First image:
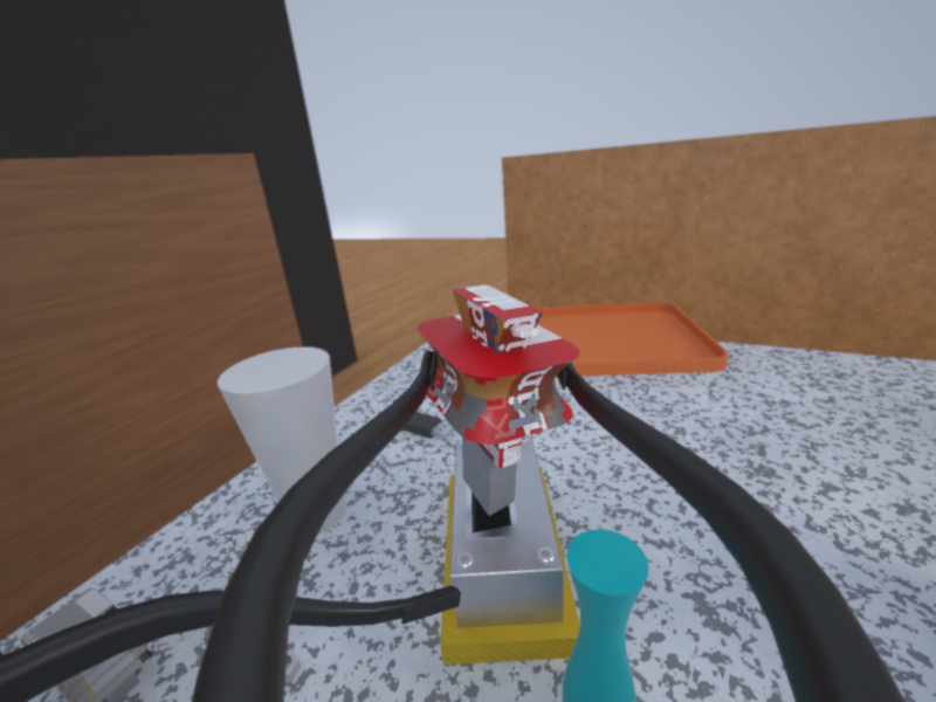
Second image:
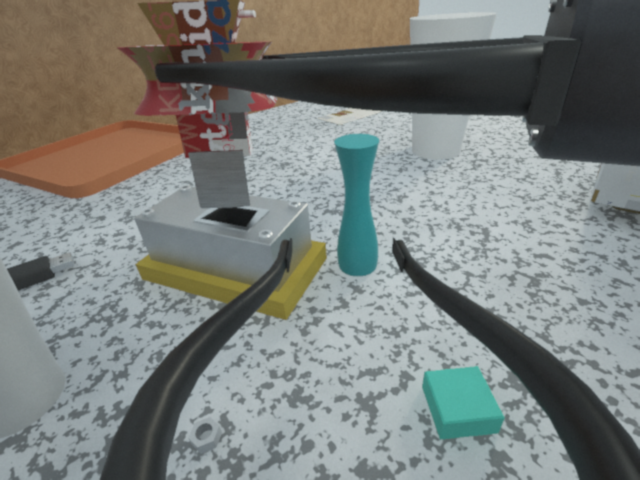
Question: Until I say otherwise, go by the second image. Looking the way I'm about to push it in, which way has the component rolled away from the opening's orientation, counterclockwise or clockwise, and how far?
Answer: Counterclockwise, 26°.
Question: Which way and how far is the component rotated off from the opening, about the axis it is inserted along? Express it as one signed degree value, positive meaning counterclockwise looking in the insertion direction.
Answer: +26°
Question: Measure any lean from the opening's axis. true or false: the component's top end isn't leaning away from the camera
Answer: false
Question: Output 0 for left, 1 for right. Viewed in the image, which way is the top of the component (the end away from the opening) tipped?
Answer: 1
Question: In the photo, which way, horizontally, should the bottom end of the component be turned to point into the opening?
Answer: Right
